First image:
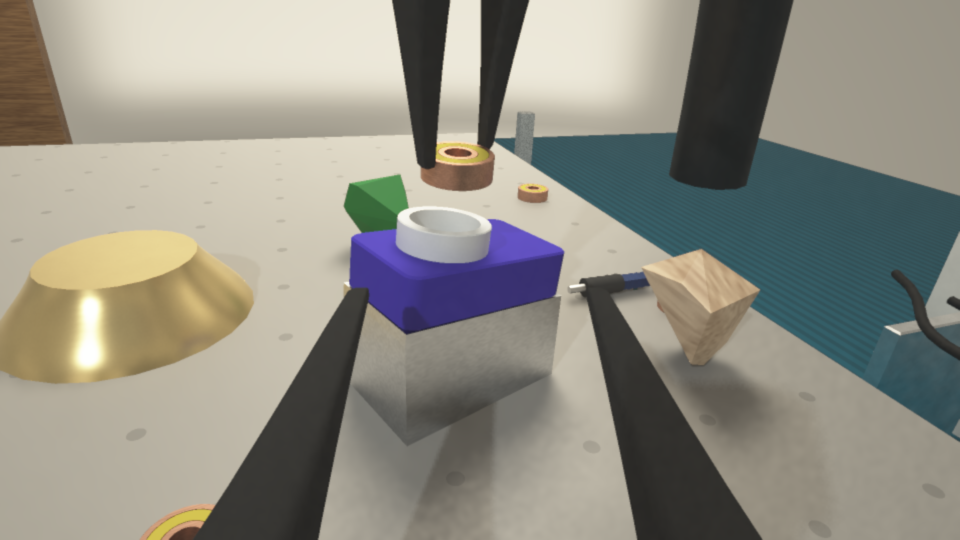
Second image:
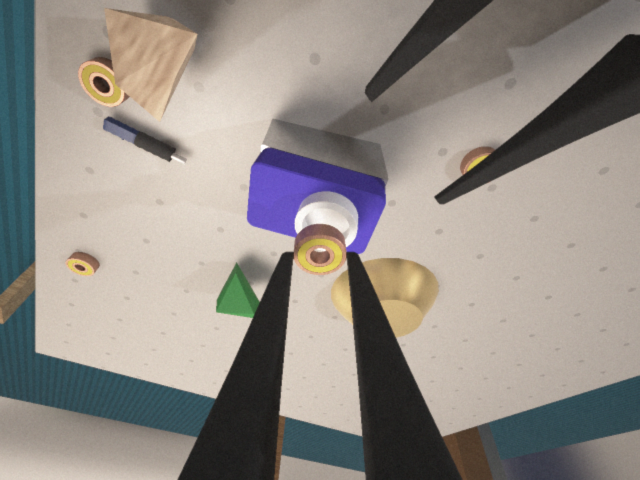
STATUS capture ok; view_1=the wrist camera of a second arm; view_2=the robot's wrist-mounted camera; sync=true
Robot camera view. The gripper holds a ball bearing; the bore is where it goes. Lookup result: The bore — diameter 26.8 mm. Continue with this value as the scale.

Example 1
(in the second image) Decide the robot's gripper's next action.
Tilt the ball bearing's back end 8° to the left and 4° further from the camera, pivoting on its leading end. Move the ball bearing 1.0 mm to the right and 2.4 mm further from the camera. Then push it straight in.
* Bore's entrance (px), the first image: (445, 219)
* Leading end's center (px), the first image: (456, 177)
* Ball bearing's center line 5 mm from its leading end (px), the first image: (457, 164)
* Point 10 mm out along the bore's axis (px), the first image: (448, 193)
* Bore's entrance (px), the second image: (325, 228)
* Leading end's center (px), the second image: (320, 244)
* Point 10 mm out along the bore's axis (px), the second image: (323, 240)
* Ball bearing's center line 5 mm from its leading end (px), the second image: (320, 250)
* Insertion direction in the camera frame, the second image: [0.15, -0.65, 0.75]
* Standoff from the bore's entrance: 16.6 mm
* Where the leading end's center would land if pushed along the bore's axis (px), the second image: (324, 224)
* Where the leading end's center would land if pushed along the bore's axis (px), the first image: (451, 221)

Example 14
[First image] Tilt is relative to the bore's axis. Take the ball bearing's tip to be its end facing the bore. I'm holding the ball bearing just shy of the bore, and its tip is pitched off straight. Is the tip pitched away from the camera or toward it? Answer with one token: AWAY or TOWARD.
AWAY

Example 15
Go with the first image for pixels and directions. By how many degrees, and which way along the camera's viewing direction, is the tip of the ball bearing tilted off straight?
8° away from the camera
